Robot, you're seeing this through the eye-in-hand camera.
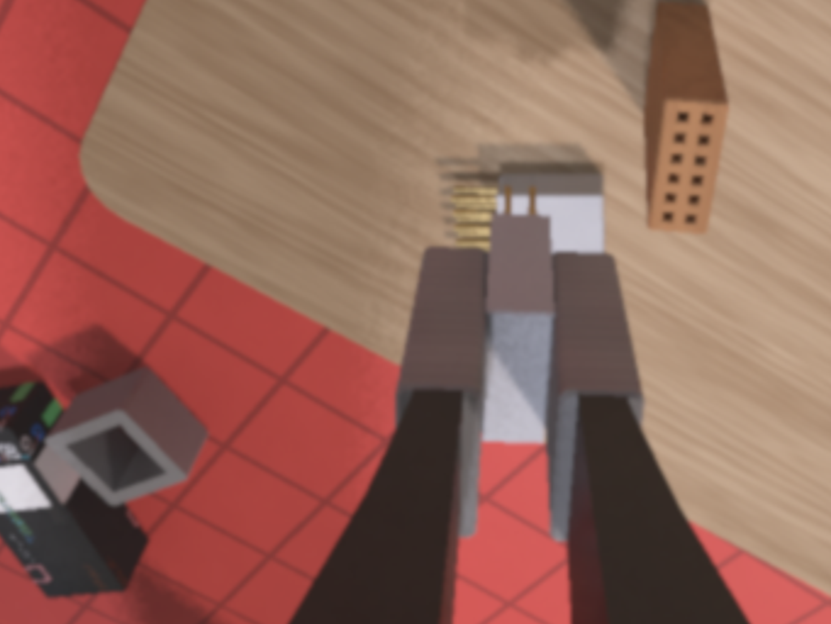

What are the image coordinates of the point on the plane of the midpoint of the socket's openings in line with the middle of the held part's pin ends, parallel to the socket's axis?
[522, 209]

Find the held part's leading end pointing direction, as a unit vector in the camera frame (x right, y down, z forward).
[0.01, -0.53, 0.85]

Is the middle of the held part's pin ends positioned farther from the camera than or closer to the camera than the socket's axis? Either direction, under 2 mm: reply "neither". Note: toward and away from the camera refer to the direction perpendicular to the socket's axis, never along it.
farther

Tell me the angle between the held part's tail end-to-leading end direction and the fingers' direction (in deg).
11 deg

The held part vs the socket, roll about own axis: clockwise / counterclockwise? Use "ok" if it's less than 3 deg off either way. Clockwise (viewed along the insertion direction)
ok

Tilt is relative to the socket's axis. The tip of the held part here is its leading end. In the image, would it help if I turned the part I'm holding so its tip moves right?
Yes

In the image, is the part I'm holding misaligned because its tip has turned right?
No

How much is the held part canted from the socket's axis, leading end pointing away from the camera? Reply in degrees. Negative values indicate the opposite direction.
-1

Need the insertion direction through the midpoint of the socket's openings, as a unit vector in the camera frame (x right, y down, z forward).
[0.09, -0.51, 0.86]

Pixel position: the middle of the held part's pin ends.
[517, 238]

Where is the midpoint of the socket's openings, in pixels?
[686, 169]

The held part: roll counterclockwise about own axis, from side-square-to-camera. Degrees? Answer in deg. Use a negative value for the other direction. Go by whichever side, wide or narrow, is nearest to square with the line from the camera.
-2

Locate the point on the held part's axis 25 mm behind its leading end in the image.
[516, 355]

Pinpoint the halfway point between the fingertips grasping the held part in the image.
[516, 312]
